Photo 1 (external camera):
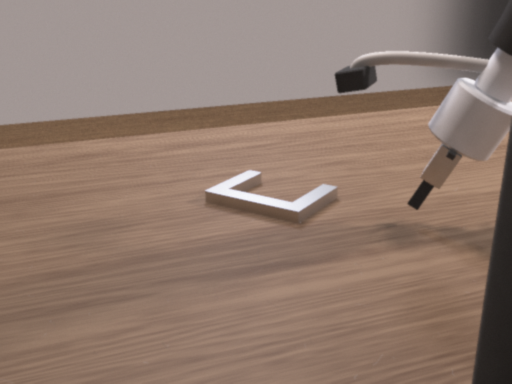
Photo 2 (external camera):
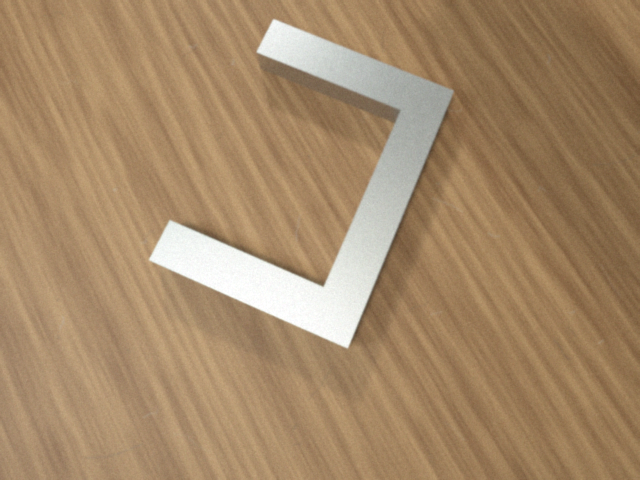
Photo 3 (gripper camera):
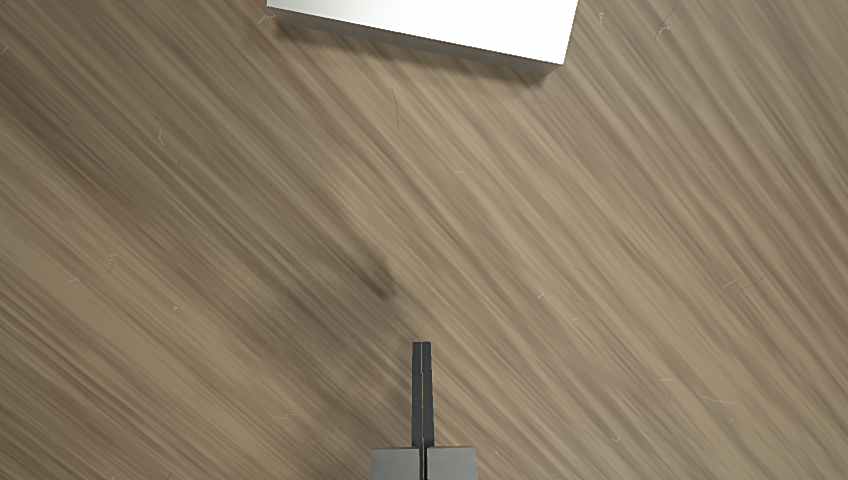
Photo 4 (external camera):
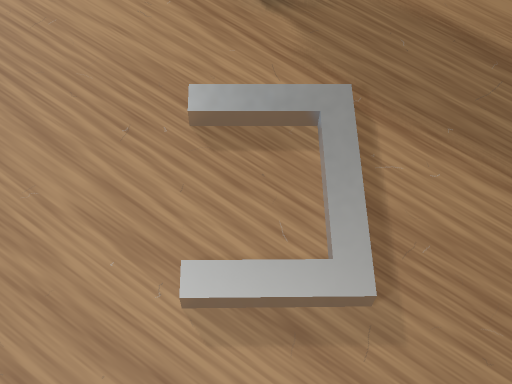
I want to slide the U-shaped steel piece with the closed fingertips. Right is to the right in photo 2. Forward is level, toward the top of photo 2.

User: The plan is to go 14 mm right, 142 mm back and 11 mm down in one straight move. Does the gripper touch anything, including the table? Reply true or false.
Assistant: true
